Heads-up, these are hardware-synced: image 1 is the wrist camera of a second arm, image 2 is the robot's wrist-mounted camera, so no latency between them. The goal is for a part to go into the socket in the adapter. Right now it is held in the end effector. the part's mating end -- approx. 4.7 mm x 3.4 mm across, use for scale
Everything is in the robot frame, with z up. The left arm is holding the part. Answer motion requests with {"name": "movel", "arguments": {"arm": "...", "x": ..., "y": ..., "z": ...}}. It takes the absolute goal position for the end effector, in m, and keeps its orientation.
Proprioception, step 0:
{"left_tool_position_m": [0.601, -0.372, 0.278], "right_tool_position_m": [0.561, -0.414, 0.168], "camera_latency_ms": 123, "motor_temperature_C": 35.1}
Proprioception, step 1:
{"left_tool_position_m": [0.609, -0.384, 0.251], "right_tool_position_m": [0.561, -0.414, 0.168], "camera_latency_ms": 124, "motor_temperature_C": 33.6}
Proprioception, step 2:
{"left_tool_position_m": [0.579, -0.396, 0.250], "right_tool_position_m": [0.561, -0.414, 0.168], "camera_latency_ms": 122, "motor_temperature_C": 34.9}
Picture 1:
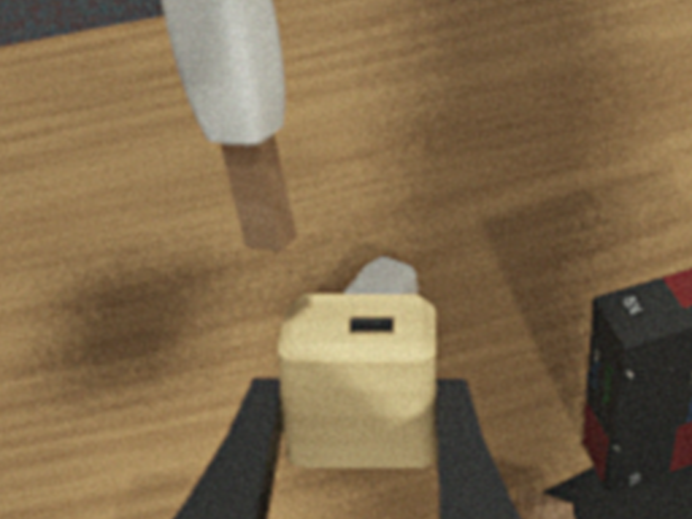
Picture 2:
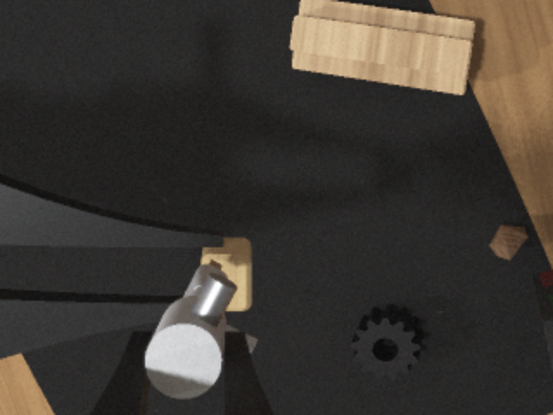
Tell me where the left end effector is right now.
[0.579, -0.396, 0.250]

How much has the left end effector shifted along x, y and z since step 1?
[-0.030, -0.012, -0.001]
